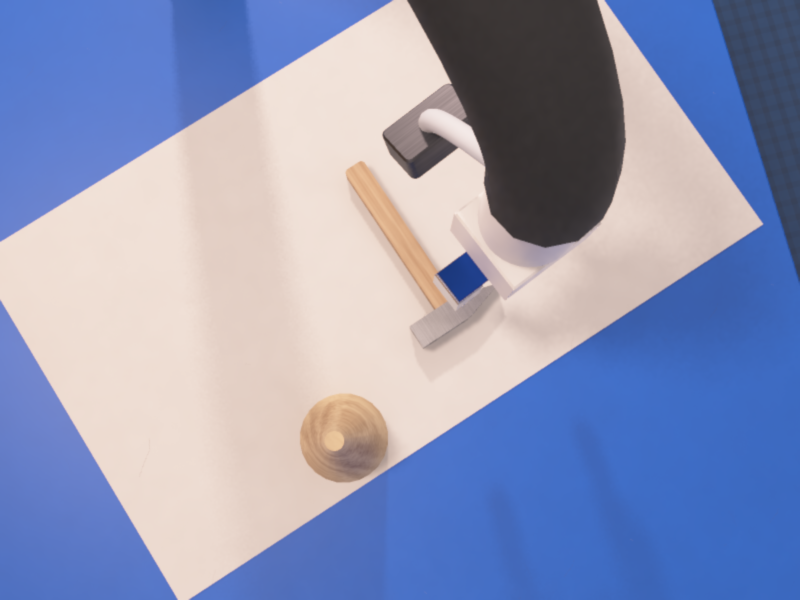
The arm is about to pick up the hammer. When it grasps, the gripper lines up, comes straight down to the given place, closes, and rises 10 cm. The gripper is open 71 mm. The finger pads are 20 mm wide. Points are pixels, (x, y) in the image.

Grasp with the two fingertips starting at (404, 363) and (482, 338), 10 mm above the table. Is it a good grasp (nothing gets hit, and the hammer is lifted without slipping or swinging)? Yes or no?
No
